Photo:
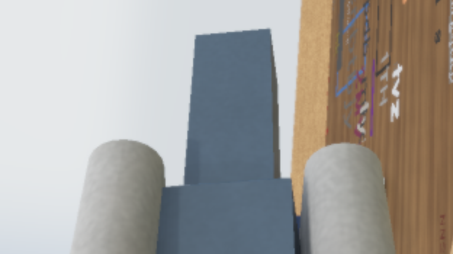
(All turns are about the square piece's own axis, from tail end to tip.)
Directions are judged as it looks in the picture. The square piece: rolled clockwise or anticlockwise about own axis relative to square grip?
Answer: Anticlockwise
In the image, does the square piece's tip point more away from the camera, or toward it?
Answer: Away
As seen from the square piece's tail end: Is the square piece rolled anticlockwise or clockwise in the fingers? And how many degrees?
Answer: 8.0° anticlockwise
